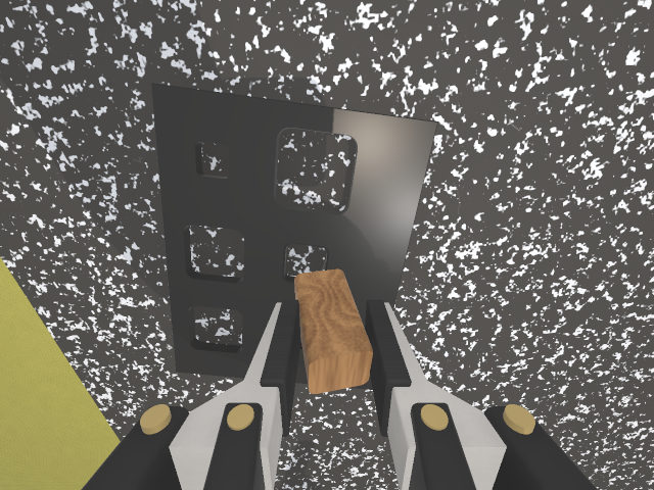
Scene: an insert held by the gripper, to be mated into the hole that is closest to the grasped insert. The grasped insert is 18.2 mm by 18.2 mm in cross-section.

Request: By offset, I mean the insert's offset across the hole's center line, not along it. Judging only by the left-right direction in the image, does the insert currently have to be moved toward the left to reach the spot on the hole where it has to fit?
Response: Yes

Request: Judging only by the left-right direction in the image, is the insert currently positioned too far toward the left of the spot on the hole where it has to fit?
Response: No

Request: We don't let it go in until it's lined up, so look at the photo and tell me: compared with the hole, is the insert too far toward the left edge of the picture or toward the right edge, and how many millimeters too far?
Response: Toward the right edge, 7 mm

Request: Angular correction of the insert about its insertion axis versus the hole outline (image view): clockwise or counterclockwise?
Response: clockwise

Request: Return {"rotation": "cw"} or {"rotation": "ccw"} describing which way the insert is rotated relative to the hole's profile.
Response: {"rotation": "ccw"}

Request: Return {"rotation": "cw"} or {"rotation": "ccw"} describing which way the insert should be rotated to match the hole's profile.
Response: {"rotation": "cw"}

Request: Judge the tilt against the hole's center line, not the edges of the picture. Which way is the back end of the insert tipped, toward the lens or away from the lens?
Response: Away from the lens

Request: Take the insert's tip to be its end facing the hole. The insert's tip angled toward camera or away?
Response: toward

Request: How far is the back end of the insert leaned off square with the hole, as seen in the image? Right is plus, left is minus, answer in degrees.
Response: 14°

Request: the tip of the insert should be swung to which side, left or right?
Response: right
